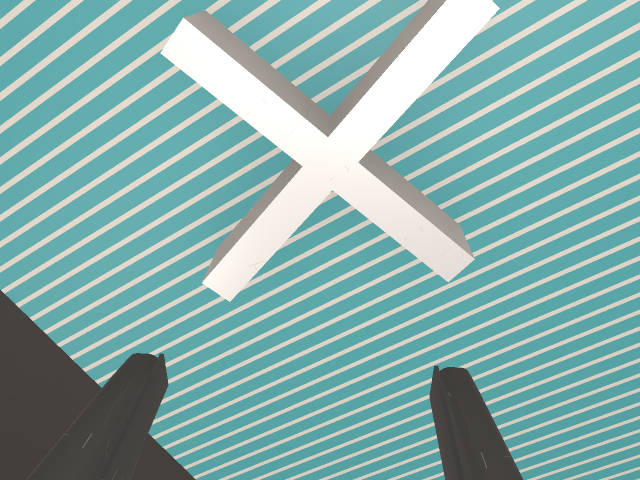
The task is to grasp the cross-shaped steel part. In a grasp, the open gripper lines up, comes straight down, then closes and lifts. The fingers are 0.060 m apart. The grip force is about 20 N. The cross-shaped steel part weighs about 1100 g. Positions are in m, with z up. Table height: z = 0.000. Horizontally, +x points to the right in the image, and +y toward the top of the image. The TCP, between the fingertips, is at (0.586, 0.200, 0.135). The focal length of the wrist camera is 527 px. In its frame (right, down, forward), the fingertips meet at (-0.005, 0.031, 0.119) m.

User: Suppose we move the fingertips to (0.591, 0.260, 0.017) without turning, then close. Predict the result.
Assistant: A finger hits the cross-shaped steel part on the way in.
